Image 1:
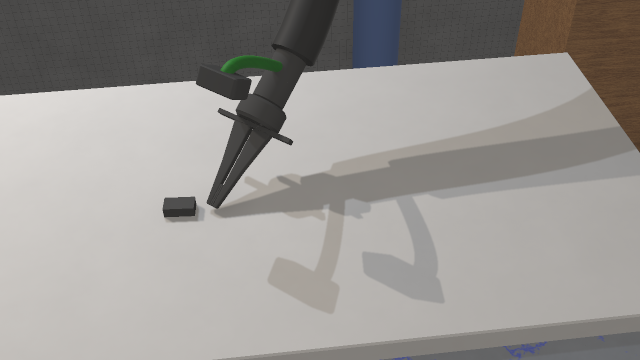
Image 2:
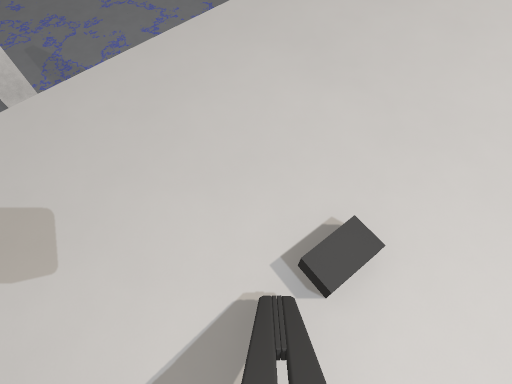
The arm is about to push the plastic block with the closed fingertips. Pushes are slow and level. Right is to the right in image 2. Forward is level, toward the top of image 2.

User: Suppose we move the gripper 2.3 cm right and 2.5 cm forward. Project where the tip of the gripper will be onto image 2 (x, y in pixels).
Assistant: (320, 248)

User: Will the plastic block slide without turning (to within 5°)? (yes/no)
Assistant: no

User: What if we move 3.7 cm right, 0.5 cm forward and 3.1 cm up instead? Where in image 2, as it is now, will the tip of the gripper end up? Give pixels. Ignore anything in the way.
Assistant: (377, 272)
